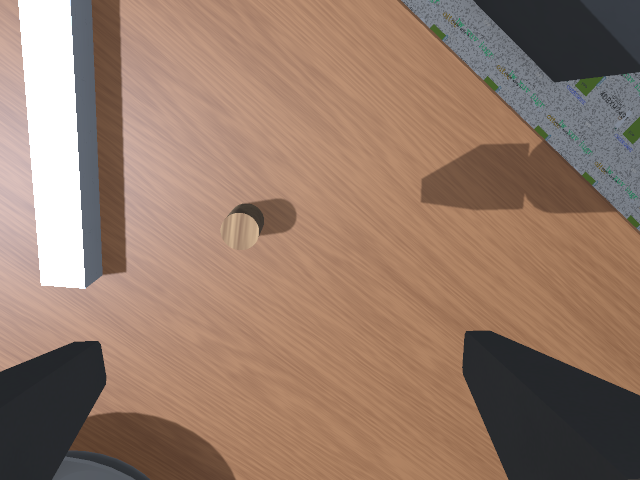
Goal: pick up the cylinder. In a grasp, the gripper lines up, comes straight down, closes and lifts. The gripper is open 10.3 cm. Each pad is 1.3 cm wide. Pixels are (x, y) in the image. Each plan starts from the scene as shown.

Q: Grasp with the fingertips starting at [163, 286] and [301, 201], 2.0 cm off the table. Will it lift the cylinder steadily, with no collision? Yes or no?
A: Yes

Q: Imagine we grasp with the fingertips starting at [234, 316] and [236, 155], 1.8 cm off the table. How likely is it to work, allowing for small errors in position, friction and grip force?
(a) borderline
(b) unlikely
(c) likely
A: c

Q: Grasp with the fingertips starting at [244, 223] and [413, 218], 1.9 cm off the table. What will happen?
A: A finger hits the cylinder on the way in.

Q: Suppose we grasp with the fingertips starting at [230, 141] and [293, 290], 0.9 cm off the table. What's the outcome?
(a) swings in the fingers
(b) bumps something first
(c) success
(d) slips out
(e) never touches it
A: c

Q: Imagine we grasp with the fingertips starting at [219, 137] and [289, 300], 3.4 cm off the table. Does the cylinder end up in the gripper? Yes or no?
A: No

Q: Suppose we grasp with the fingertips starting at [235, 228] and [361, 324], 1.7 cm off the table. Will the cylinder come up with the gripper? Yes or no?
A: No

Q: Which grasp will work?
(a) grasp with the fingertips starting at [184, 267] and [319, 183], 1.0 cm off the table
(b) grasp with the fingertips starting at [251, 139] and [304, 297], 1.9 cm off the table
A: (a)

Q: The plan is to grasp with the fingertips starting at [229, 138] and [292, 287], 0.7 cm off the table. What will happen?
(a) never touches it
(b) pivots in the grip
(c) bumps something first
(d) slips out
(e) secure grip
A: e

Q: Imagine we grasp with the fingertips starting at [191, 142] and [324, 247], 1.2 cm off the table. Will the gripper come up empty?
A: Yes.

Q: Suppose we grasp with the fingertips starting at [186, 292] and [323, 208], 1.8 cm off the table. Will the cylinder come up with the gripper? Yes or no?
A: No

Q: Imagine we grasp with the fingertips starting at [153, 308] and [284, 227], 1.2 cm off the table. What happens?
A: A finger catches its edge, and pushes it aside.
